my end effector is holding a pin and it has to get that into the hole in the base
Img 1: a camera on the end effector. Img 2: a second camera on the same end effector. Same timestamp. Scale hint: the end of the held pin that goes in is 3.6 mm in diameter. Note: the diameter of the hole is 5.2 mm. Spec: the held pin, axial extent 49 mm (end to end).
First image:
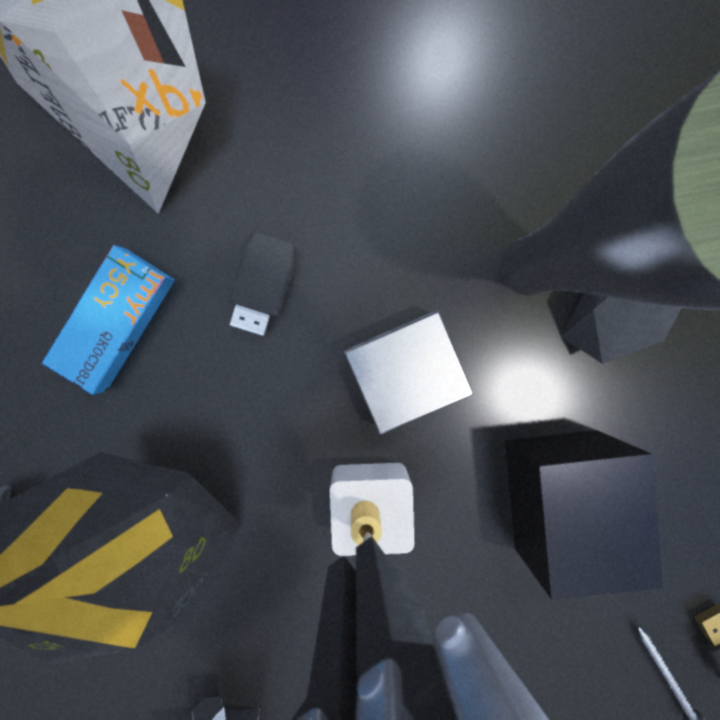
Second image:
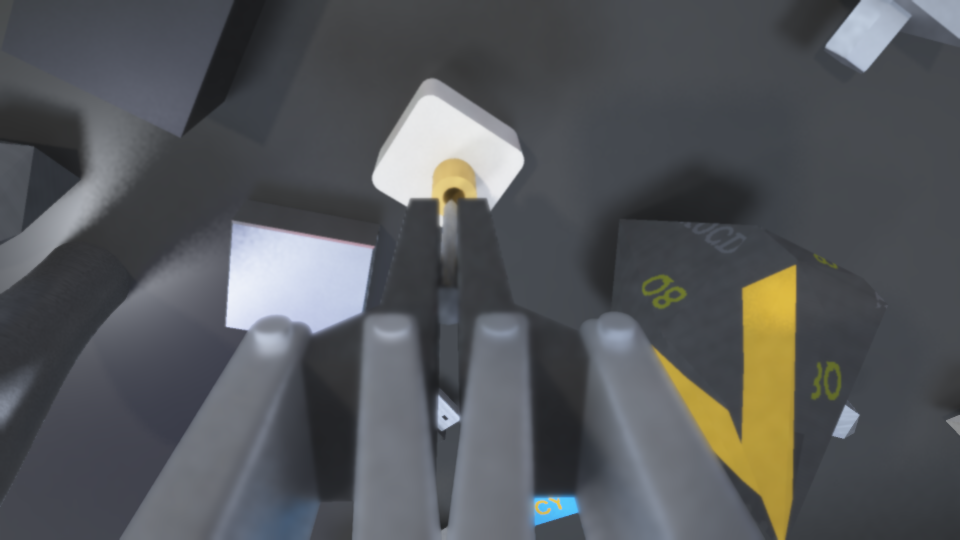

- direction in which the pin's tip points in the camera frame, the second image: [-0.02, -0.48, 0.88]
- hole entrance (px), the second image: (454, 198)
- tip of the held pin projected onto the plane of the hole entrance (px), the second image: (451, 198)
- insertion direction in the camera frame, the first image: [-0.01, -0.06, 1.00]
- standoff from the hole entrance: 1 mm
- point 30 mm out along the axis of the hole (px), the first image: (369, 582)
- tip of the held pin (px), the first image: (367, 532)
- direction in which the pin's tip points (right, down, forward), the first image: [-0.01, -0.03, 1.00]
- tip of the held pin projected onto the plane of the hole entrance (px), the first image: (367, 530)
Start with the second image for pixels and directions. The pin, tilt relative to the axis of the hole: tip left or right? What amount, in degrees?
1 degree right
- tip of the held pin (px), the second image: (451, 200)
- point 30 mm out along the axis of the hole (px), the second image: (454, 251)
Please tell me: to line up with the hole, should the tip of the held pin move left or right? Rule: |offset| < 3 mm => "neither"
neither
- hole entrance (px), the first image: (366, 531)
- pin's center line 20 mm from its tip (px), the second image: (450, 236)
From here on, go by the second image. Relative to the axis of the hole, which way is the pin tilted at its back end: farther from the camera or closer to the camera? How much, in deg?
1 degree farther
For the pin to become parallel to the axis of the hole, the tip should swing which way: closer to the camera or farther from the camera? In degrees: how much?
1 degree farther
